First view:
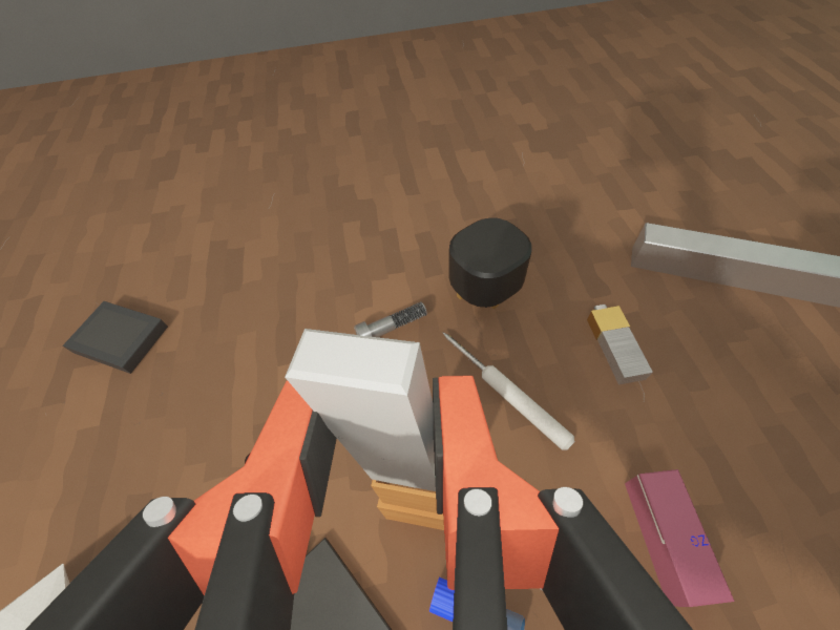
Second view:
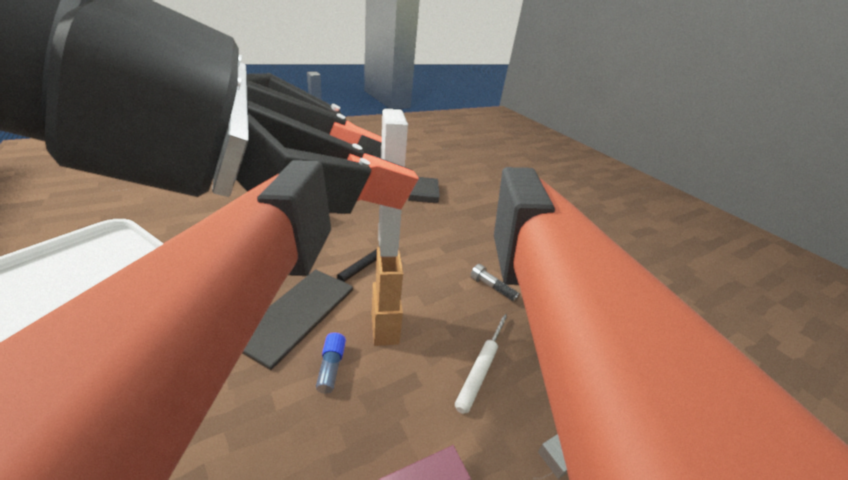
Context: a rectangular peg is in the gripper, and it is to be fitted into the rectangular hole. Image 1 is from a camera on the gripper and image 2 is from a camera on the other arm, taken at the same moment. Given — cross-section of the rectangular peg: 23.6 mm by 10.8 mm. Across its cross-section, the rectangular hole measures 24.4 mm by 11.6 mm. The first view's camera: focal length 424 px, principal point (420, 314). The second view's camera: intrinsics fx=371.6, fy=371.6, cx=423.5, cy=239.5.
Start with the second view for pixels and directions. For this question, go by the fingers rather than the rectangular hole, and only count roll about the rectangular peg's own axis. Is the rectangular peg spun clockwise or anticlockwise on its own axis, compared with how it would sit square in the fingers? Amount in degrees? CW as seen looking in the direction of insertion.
13 degrees clockwise
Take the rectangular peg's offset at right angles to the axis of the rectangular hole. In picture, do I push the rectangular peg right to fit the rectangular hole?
Yes
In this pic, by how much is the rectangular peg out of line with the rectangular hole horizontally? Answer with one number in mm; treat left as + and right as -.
+2 mm
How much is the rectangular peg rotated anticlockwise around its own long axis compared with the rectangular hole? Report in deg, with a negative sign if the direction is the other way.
-1
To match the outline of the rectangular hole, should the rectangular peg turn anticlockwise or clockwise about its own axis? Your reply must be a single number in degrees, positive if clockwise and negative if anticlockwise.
-1
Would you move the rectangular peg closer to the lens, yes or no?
No
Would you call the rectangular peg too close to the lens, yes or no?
Yes
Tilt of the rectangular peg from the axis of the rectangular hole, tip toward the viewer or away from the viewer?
toward
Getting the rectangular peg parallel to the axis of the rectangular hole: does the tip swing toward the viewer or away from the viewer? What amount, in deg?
3 degrees away
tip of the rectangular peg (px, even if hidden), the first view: (409, 470)
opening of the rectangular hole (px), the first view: (411, 471)
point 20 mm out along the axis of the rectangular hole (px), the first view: (407, 456)
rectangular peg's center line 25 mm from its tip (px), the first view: (397, 448)
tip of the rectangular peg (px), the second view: (387, 246)
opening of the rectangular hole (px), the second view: (389, 259)
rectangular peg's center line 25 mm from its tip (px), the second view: (389, 211)
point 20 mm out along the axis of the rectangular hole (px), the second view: (391, 234)
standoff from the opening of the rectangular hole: 11 mm
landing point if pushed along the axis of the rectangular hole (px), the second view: (386, 260)
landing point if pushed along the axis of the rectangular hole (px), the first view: (411, 477)
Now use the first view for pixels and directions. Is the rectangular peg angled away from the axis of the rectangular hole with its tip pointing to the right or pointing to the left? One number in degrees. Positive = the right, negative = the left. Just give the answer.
3
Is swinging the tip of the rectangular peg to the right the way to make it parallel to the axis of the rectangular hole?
no
